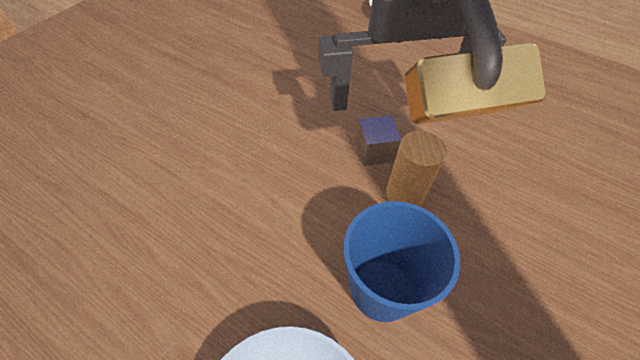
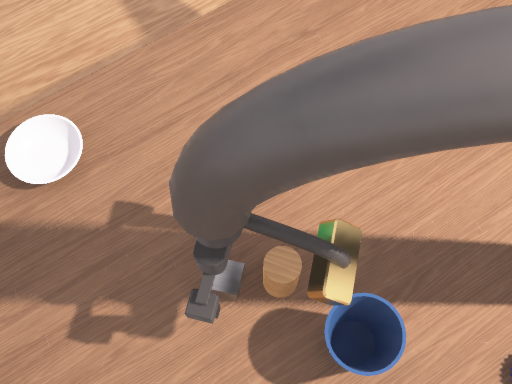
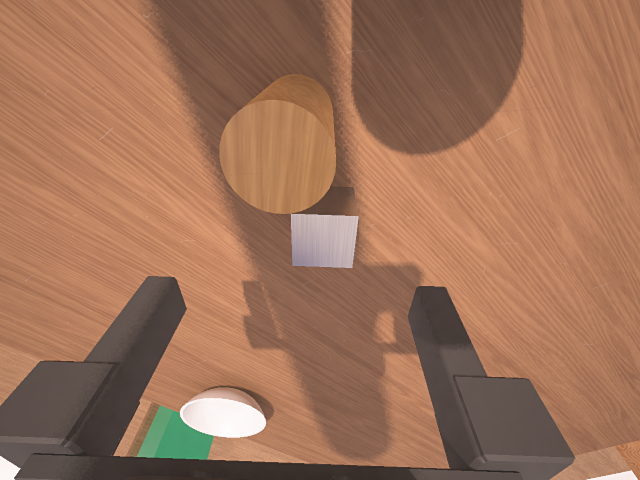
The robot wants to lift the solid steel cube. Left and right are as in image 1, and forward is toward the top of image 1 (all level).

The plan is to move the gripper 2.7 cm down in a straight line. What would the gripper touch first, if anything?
Nothing
